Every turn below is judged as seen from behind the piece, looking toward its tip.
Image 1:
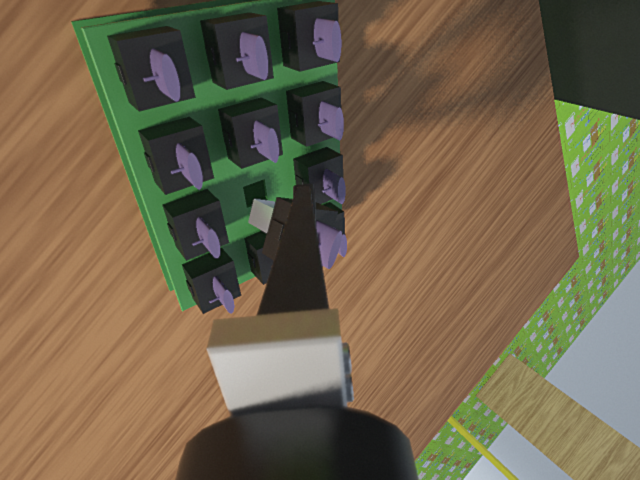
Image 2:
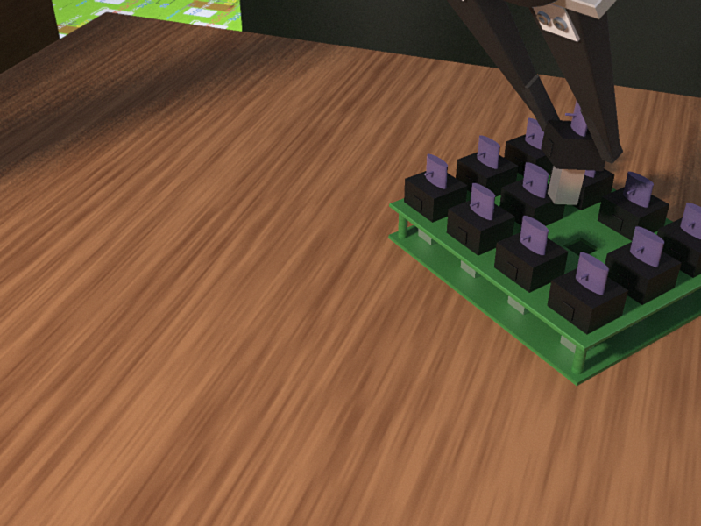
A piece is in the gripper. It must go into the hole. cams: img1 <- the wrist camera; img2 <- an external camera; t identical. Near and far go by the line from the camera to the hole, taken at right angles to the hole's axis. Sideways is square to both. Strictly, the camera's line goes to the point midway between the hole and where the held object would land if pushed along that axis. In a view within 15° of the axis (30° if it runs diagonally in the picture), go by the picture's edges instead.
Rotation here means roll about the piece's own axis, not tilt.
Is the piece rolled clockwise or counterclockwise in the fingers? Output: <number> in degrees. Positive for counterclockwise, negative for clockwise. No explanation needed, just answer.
-29
